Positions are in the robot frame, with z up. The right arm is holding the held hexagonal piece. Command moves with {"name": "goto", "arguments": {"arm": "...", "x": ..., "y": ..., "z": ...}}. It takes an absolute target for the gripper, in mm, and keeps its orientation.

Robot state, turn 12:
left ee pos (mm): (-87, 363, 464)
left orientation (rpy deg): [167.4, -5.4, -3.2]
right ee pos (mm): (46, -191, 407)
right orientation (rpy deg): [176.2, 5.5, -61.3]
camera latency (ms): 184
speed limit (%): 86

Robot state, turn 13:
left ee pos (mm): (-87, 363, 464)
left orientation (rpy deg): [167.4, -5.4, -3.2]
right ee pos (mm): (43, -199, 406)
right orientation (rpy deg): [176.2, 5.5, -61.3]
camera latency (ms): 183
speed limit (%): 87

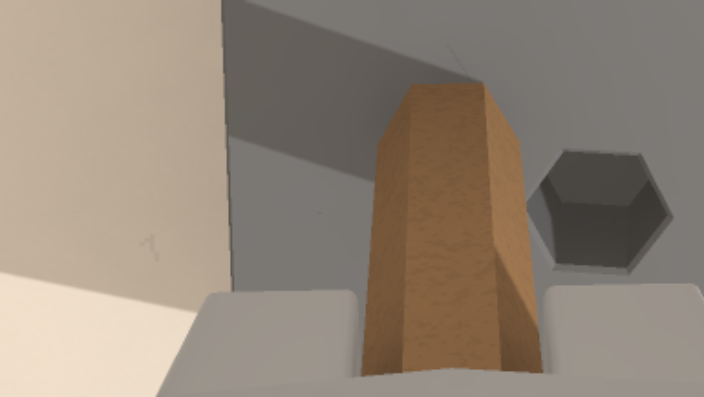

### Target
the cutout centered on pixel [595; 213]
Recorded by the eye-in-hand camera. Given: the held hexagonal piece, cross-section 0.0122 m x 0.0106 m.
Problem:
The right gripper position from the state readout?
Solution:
(43, -199, 406)

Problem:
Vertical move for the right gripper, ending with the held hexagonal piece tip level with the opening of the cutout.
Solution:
{"name": "goto", "arguments": {"arm": "right", "x": 43, "y": -199, "z": 405}}

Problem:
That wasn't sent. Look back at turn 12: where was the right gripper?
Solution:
(46, -191, 407)
